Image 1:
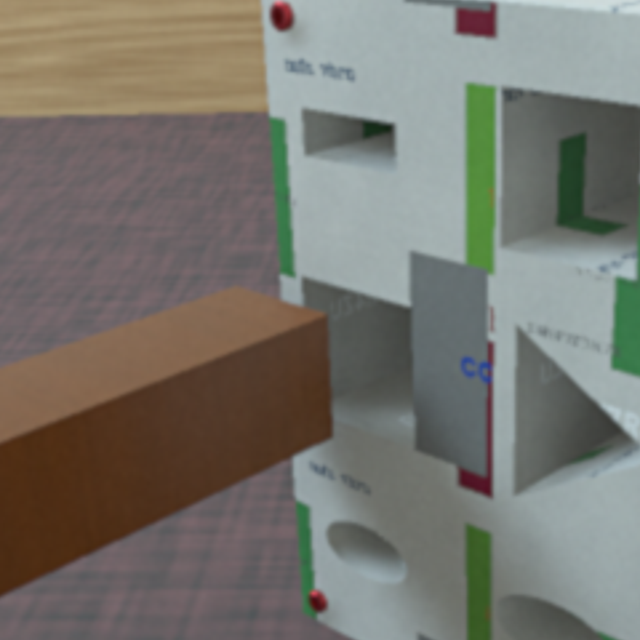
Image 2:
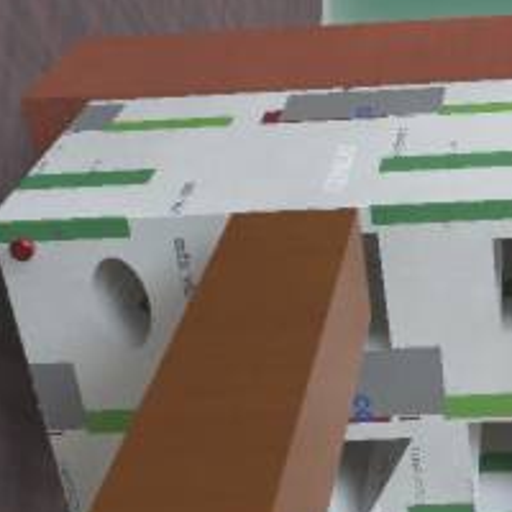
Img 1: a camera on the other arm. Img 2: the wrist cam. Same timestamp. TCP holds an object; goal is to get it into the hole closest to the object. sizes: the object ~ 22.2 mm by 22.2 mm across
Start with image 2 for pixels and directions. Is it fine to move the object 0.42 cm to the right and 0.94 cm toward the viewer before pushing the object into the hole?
No. That move goes the wrong way. Shift the object 0.42 cm to the right and 0.94 cm away from the viewer. Then push it straight in.
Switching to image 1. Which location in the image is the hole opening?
(357, 361)
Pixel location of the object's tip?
(284, 361)
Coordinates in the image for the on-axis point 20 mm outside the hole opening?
(270, 399)
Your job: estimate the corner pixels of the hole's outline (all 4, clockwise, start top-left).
(300, 275), (411, 307), (414, 449), (309, 410)
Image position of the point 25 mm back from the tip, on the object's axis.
(170, 408)
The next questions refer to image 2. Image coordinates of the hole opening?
(318, 295)
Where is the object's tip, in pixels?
(303, 265)
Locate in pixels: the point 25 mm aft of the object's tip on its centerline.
(278, 339)
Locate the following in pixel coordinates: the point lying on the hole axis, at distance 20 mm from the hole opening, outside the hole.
(300, 352)
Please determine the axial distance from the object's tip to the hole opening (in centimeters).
0.72
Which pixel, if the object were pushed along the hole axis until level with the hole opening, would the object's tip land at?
(309, 246)
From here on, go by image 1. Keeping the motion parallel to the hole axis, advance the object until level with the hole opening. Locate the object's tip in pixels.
(314, 348)
